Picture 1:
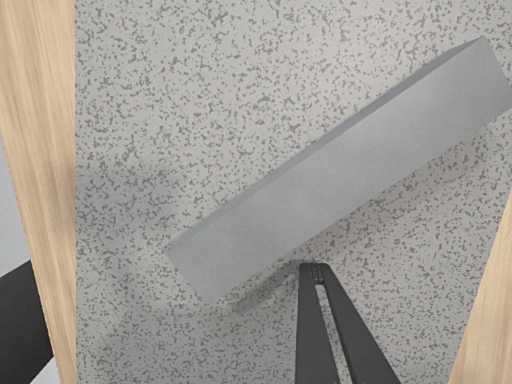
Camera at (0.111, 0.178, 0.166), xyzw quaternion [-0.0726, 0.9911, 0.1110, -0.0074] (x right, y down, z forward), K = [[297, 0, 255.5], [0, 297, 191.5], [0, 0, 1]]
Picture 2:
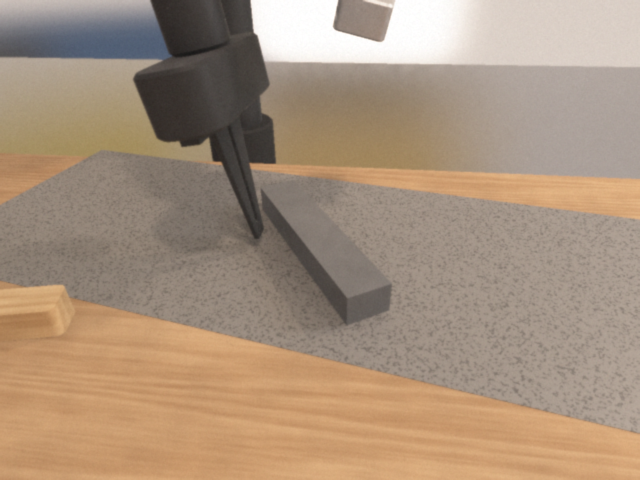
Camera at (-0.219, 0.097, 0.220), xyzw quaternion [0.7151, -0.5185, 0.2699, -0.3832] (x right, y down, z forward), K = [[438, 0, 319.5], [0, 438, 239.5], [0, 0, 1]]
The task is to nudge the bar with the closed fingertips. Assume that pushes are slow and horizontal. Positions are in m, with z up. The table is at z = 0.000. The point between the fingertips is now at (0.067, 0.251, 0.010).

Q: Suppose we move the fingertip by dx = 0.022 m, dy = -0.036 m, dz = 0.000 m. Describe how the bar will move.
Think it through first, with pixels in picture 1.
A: The push goes from (313, 265) to (285, 199).
In picture 1, it goes mostly up.
The center of mass is at (326, 179).
The push's line passes left of the center of mass.
Pushing up, left of the center of mass, turns it clockwise.
Answer: It slides, and turns clockwise by about 15° (seen from above).

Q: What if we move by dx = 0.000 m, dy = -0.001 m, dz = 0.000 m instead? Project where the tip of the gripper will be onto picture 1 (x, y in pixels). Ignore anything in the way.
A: (313, 264)

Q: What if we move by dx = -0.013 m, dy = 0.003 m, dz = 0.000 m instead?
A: (334, 272)

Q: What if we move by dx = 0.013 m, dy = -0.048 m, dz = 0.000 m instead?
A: (306, 179)
